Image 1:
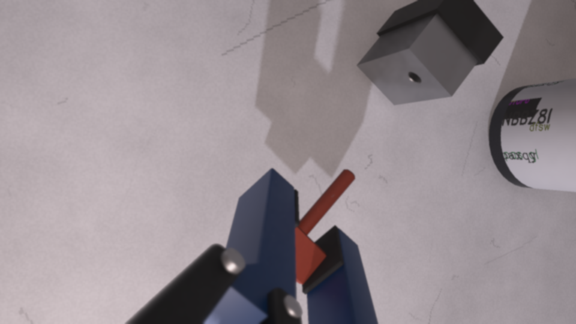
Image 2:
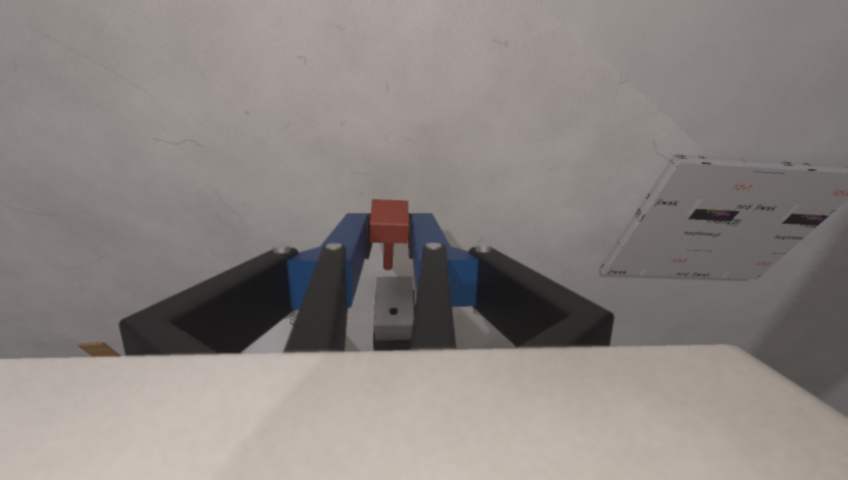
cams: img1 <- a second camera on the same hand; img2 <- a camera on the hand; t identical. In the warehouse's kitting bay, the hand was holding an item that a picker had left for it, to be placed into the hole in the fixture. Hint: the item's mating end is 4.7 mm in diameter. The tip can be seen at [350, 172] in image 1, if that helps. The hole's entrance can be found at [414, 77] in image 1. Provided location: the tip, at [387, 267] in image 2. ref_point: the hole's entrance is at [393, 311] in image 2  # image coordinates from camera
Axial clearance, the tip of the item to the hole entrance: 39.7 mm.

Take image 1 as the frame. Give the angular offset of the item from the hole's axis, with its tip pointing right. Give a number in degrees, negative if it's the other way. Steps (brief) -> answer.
Tip at [350, 172]
20 mm back along its center line: [309, 220]
If it were straight, that would be at [312, 222]
The difference has a component of 3.1 px left
At about 3.28 px/mm, that's 3.1 / 3.28 = 0.9 mm
Its rear end leans asin(0.9 / 20) = 3° that way, so its tip points right
Final answer: 3

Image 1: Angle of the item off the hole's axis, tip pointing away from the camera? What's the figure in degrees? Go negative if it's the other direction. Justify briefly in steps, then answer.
If it were straight, the item would be seen about 74° from end-on
It's seen about 73° from end-on
Its rear end leans 74 - 73 = 1° toward the camera, so its tip points away from the camera
Final answer: 1
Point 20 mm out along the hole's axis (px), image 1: [379, 122]
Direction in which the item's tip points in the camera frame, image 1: [0.65, -0.72, 0.23]
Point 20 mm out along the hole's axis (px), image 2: [392, 289]
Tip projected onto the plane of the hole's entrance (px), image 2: [389, 313]
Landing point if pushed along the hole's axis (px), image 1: [421, 81]

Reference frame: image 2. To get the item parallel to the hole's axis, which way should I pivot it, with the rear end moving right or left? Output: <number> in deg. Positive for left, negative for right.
3

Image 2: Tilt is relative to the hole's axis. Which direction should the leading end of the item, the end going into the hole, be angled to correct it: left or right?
right
